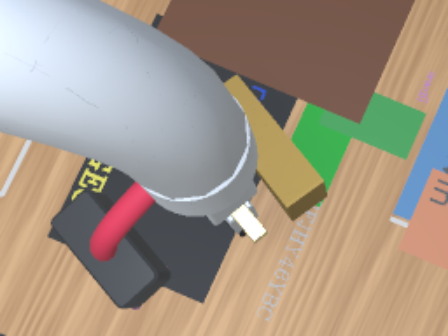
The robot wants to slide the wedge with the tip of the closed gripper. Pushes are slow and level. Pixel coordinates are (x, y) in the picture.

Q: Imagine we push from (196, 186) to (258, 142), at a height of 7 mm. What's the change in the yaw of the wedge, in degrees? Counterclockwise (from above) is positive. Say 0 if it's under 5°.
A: -24
